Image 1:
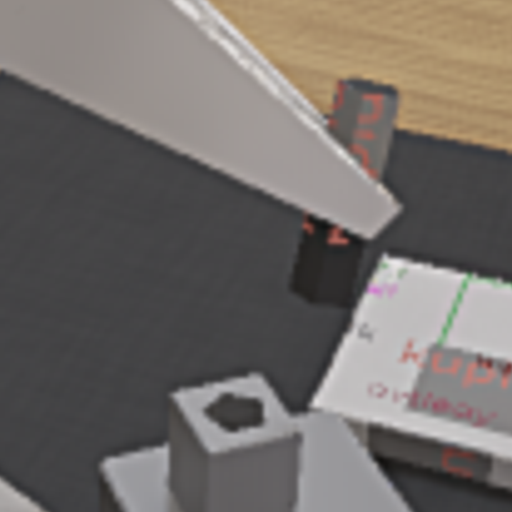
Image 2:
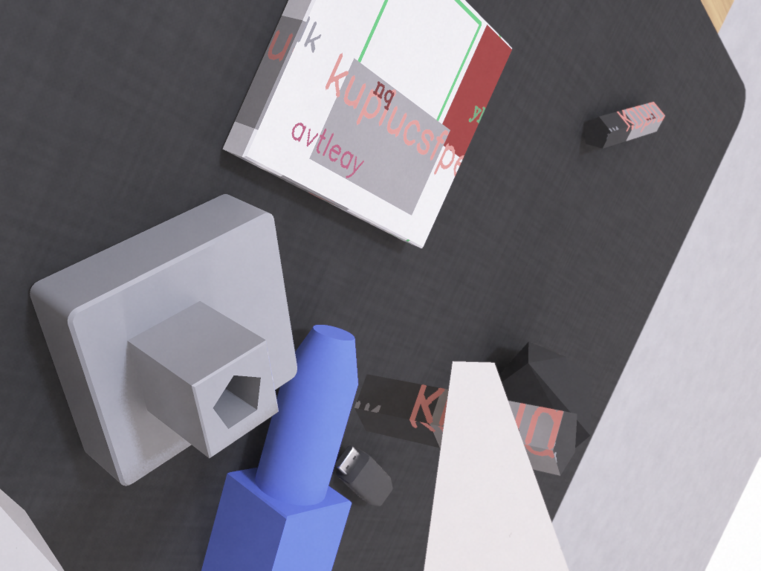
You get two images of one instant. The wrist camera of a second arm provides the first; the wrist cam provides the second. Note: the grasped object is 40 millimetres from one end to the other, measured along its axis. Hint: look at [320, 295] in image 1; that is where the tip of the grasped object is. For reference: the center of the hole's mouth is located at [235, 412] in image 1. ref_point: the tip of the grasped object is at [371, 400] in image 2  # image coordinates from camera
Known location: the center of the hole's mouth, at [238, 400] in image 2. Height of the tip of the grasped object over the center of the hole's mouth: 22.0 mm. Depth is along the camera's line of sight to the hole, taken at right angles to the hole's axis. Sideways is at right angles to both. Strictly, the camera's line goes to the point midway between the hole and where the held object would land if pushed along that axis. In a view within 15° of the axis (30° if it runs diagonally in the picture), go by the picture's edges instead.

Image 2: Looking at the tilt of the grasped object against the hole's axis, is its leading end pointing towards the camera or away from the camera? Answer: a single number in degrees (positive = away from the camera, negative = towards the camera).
-1.1

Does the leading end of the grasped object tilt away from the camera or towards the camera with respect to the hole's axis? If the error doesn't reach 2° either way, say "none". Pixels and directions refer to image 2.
none

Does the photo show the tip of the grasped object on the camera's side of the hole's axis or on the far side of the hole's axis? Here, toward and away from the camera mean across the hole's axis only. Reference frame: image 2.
far side

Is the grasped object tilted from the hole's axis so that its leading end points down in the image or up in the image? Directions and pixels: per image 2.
down

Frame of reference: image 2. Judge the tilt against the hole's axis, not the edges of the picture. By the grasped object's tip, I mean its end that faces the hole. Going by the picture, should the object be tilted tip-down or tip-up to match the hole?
tip-up
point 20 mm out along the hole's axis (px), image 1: [240, 324]
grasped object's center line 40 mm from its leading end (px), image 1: [370, 88]
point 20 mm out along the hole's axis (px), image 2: [304, 444]
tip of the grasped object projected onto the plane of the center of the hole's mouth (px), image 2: [298, 357]
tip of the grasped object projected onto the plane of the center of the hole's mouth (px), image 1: [312, 391]
